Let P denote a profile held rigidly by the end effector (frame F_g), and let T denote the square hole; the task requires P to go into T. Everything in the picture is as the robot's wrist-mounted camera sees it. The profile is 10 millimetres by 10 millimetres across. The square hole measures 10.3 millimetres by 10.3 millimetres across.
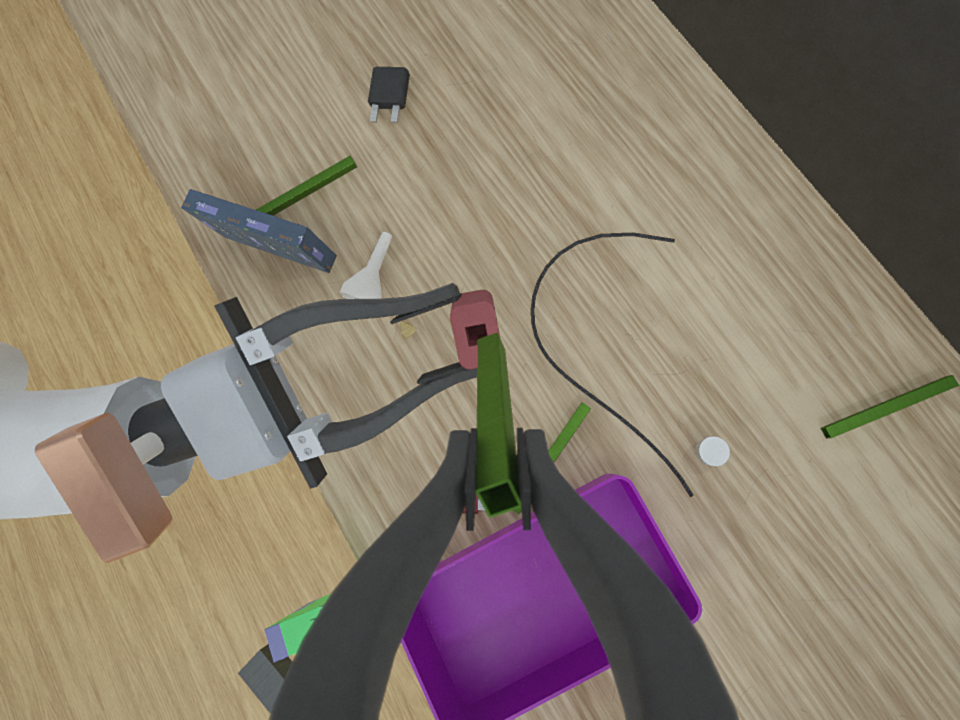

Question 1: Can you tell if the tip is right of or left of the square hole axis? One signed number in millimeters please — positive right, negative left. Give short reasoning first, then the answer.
Tip at [491, 345], square hole at [477, 335]
Gap along the axis ≈ 23.8 mm
Pushed straight in, it lands at [490, 331]
Its miss has a component of 13.3 px right
Scale that way ≈ 2.03 px/mm
Offset = 13.3 / 2.03 = 6.6 mm
Final answer: 6.6
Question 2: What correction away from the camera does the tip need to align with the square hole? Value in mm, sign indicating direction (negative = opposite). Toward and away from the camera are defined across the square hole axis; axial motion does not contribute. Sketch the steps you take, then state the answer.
Tip at [491, 345], square hole at [477, 335]
Gap along the axis ≈ 23.8 mm
Pushed straight in, it lands at [490, 331]
Its miss has a component of 2.6 px towards the camera
Scale that way ≈ 1.96 px/mm
Offset = 2.6 / 1.96 = 1.3 mm
Final answer: 1.3
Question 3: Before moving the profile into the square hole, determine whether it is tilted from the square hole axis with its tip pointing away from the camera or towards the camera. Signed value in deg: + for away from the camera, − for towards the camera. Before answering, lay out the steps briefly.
If it were straight, the profile would be seen about 16° from end-on
It's seen about 22° from end-on
Its rear end leans 22 - 16 = 6° away from the camera, so its tip points towards the camera
Final answer: -6
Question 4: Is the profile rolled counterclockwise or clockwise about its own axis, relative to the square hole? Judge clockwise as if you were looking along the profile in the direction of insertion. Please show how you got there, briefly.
Across its tip, its midline runs from [481, 349] to [501, 341]
Matched to the square hole, that would run from [480, 347] to [502, 343]
So it's rolled about 12° counterclockwise
Final answer: counterclockwise
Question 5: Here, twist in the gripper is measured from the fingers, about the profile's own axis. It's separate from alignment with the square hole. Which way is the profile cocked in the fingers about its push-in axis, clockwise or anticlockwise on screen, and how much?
anticlockwise, 22°
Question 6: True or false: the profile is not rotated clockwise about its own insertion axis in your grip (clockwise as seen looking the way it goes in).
True
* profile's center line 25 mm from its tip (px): [492, 368]
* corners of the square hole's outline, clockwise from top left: [464, 327], [485, 323], [489, 343], [468, 346]
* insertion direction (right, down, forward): [-0.01, -0.29, 0.96]
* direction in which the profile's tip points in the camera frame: [0.00, -0.39, 0.92]
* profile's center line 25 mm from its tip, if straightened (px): [493, 362]
